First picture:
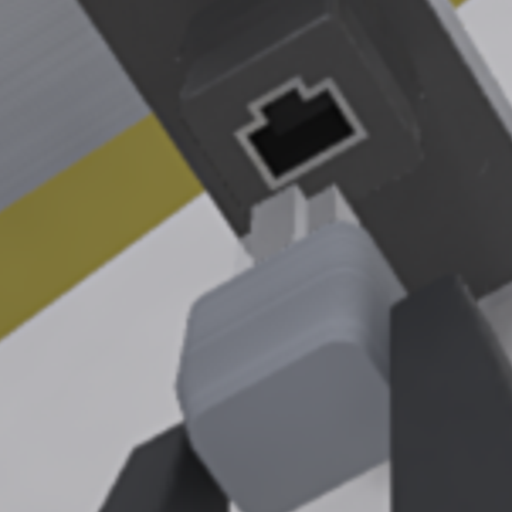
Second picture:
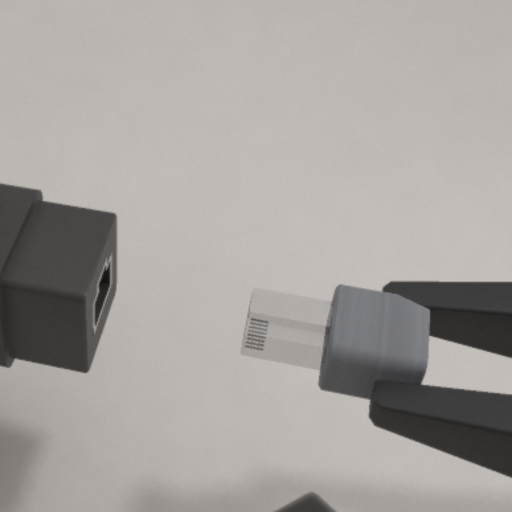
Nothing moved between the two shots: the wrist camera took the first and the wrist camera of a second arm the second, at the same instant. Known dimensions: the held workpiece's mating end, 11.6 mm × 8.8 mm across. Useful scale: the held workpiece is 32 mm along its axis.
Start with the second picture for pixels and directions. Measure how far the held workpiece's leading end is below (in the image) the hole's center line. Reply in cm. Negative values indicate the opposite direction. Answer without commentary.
-0.01
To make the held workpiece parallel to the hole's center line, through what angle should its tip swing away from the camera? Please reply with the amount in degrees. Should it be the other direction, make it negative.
0
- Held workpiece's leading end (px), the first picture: x=302, y=237
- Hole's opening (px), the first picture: x=301, y=134
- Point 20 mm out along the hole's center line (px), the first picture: x=300, y=202
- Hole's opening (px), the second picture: x=102, y=293
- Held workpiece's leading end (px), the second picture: x=247, y=320
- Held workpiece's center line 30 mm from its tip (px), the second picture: x=410, y=351
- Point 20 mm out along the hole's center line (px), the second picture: x=203, y=312
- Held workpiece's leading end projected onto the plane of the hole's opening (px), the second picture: x=102, y=293
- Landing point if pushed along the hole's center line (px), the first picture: x=303, y=134
